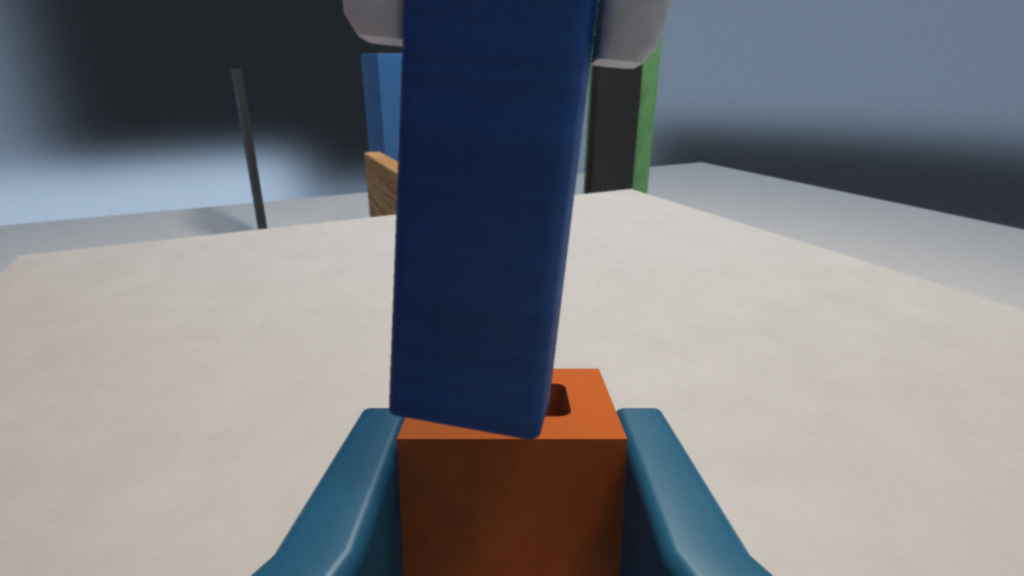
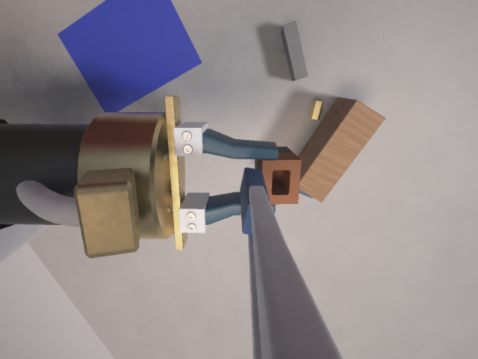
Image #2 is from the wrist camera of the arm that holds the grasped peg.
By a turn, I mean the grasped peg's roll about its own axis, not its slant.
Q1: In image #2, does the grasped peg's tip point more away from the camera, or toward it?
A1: away
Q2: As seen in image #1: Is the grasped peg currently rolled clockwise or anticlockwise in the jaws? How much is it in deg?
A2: clockwise, 11 degrees
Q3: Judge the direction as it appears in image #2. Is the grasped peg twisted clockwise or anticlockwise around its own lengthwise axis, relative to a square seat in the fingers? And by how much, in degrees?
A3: clockwise, 11 degrees
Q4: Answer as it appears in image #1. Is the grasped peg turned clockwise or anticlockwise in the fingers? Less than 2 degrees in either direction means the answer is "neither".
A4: clockwise
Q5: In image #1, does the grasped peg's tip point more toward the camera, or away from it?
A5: away
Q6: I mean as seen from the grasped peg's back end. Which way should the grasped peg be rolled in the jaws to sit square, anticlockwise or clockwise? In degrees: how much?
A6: anticlockwise, 11 degrees
